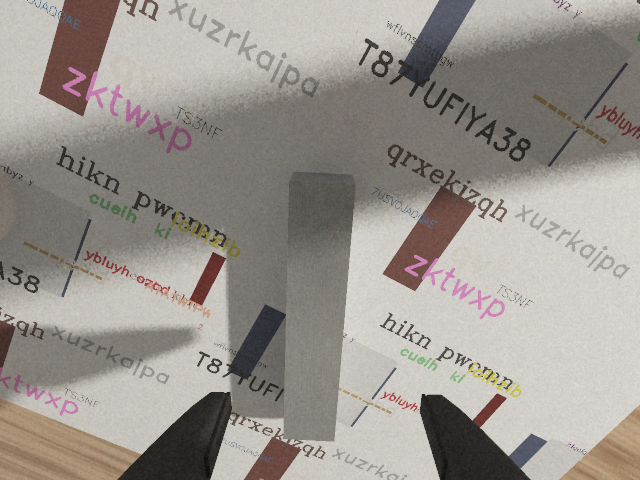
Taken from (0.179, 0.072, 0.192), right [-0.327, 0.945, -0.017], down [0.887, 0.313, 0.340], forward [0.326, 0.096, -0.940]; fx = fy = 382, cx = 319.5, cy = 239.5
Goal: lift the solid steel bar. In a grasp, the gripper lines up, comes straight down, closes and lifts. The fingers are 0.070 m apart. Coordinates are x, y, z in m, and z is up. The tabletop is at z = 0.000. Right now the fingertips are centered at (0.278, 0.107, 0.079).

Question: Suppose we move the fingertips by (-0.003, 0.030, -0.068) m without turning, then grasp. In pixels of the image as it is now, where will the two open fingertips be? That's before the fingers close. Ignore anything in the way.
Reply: (315, 319) and (444, 320)

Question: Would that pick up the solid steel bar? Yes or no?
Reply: No
